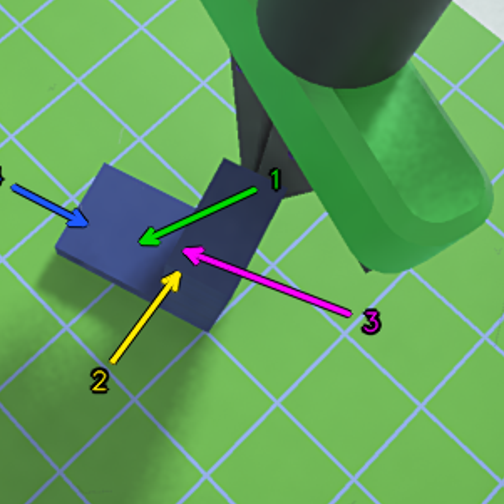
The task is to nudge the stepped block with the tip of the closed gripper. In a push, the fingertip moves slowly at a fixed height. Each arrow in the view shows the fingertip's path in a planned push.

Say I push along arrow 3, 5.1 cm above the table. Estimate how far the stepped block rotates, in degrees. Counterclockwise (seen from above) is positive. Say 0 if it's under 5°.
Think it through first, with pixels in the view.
The push goes from (348, 313) to (186, 251).
In the view, it goes mostly left.
The center of mass is at (191, 248). Projected to the push's height, it's at (198, 227).
The push's line passes below the center of mass.
Pushing left, below the center of mass, turns it clockwise.
Answer: -17
